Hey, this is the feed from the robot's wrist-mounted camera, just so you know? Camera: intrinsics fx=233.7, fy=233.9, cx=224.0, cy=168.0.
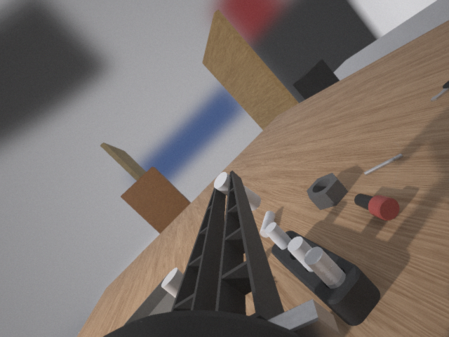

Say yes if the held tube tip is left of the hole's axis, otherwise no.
No
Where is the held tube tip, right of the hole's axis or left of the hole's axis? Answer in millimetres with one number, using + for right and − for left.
2.7
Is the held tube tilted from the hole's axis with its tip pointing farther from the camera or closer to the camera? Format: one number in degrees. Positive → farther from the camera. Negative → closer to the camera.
21.2
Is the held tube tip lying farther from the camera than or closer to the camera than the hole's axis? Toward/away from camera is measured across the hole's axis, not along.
Closer
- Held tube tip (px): (254, 203)
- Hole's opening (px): (297, 251)
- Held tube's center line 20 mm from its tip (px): (239, 192)
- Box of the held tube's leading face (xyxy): [249, 196, 260, 210]
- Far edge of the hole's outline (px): (293, 247)
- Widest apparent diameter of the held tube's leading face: 15 px
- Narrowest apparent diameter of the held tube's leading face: 10 px
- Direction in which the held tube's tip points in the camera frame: [0.72, 0.51, 0.48]
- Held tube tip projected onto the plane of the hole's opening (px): (301, 251)
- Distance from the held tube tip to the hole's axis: 4.2 mm
